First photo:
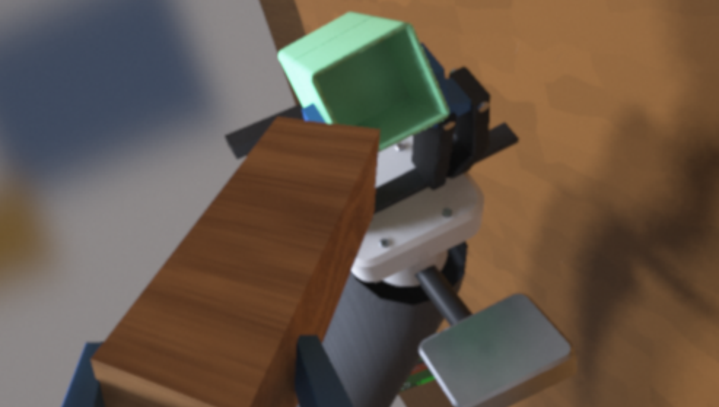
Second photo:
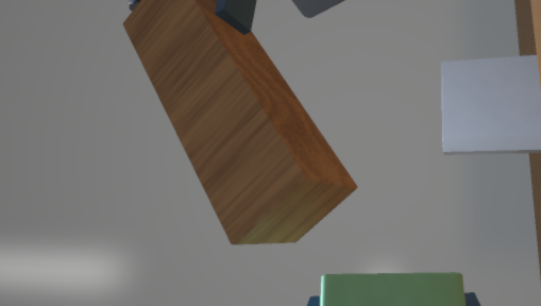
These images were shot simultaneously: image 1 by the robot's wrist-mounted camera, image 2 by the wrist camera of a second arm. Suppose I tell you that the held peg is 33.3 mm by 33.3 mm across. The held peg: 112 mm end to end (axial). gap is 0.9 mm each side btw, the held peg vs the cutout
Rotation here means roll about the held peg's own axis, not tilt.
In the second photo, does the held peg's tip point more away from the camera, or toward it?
Toward
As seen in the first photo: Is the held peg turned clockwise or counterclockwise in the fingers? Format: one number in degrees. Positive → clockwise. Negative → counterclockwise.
-4
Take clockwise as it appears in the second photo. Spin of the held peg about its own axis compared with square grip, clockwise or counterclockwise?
Clockwise
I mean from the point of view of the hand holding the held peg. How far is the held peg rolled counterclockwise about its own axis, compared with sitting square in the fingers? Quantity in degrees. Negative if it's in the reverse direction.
4
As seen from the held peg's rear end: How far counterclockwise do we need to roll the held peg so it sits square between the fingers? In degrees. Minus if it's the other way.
-4
